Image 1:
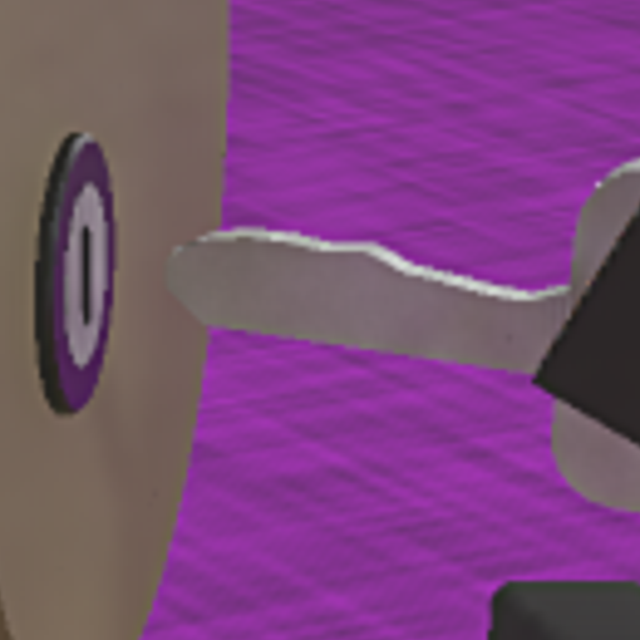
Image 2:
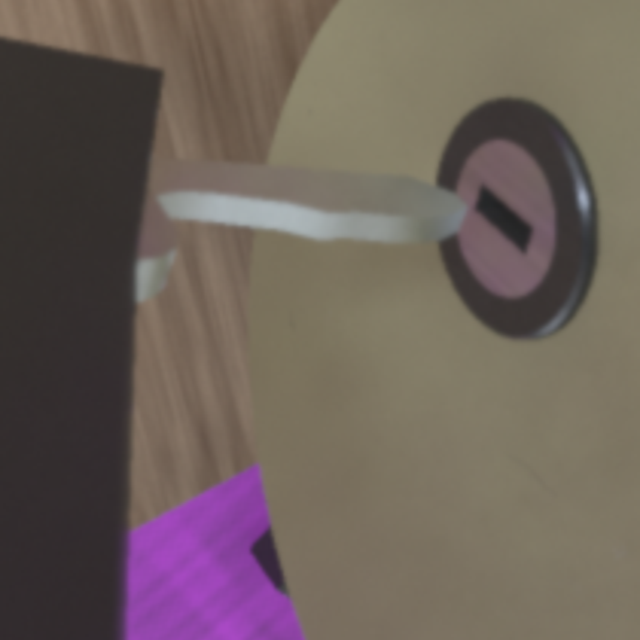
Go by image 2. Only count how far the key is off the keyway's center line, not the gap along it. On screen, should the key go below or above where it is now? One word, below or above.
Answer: below
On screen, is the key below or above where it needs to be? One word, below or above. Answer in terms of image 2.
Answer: above
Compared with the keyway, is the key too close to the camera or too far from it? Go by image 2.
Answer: Too close
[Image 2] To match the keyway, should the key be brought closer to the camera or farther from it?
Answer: Farther
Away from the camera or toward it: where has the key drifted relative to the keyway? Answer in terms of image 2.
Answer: Toward it
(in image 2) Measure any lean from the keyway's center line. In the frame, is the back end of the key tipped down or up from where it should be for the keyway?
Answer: up
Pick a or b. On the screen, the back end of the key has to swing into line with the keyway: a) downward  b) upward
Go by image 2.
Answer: a
